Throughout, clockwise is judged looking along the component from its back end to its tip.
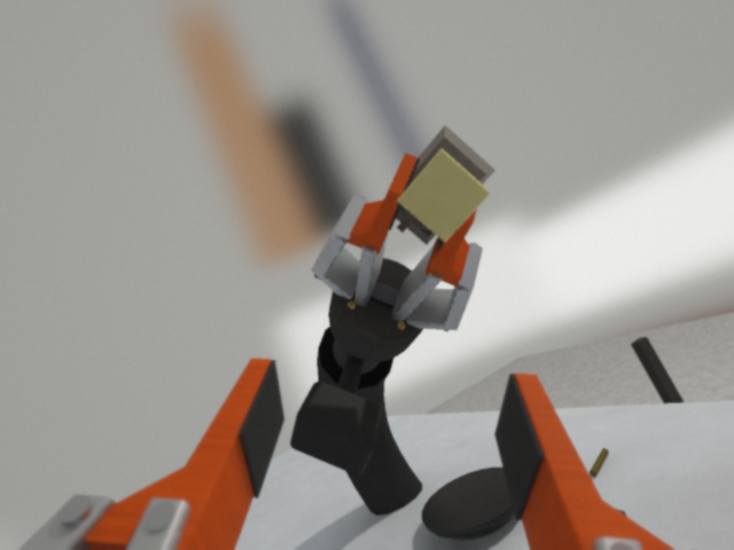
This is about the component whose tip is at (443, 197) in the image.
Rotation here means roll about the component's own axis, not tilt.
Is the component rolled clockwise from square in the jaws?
no
